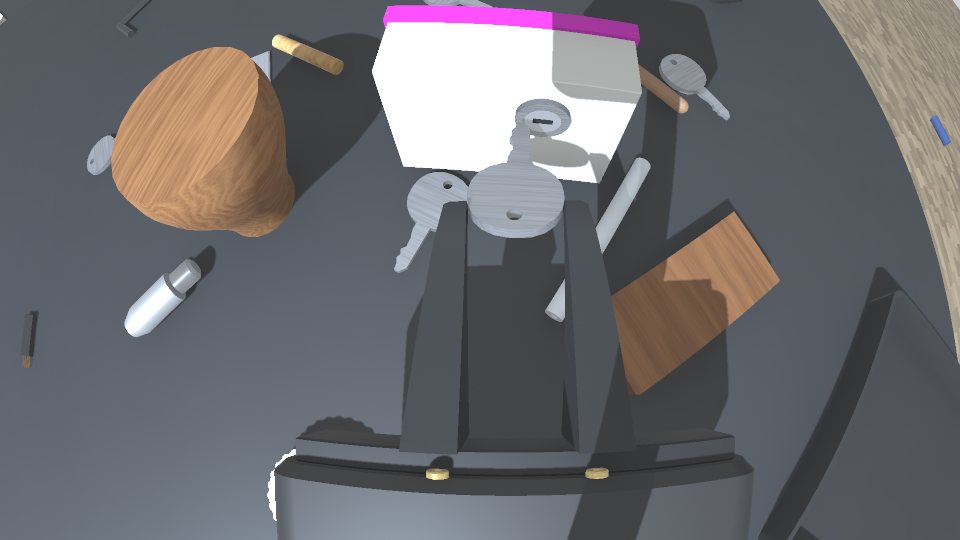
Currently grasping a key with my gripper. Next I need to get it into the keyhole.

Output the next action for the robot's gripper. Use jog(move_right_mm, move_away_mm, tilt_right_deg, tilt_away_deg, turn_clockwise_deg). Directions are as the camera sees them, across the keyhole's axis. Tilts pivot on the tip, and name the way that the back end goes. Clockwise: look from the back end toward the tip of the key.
jog(7.2, 4.7, -1, 20, 3)

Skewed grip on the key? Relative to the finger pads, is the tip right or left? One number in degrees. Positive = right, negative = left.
4.1

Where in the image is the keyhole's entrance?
(542, 121)

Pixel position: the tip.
(520, 125)

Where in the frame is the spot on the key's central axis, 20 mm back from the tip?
(517, 164)

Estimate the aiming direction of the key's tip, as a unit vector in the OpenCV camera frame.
[0.10, -0.80, 0.59]

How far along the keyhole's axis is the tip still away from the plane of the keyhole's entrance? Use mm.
5.4 mm

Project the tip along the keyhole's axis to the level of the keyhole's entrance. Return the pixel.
(521, 111)

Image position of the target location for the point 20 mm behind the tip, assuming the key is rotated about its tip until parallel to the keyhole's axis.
(516, 179)
